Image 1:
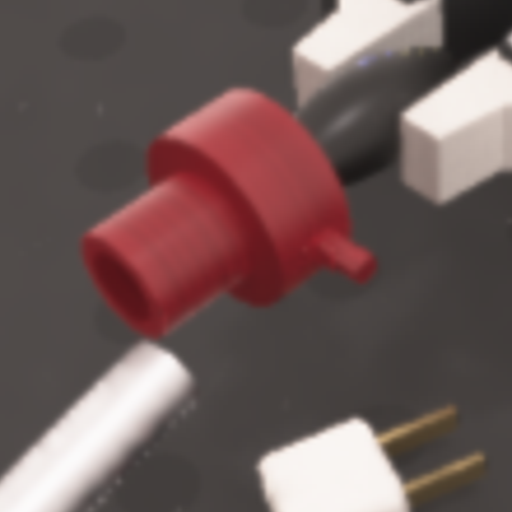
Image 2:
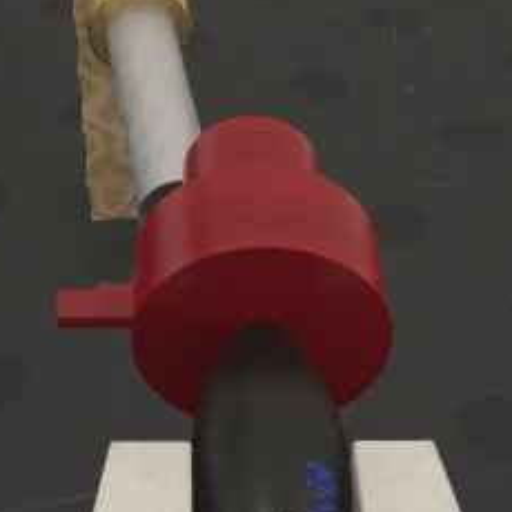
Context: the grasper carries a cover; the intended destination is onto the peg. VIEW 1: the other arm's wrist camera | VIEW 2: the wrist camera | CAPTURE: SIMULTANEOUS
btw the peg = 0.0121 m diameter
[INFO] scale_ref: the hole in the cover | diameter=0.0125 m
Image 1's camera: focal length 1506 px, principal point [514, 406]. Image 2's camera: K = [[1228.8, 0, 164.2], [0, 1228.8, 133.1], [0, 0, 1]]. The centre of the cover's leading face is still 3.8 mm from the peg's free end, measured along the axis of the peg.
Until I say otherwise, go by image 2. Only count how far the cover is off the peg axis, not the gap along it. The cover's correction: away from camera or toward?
Away from the camera.
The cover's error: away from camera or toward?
Toward the camera.
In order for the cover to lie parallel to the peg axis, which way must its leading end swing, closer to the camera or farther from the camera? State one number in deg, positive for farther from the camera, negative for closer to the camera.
+2
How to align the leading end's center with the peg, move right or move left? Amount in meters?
left, 0.011 m
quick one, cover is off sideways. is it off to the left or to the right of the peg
to the right
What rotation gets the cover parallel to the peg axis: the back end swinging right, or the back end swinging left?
right
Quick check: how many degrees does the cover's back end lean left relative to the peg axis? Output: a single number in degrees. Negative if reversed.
+8
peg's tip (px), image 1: [167, 372]
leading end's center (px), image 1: [121, 287]
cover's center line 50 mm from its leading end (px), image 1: [361, 121]
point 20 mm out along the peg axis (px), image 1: [251, 285]
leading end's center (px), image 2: [250, 168]
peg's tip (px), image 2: [179, 214]
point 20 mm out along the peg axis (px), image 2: [199, 307]
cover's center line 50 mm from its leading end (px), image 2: [269, 468]
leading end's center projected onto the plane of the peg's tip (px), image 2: [245, 153]
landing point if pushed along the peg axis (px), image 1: [104, 304]
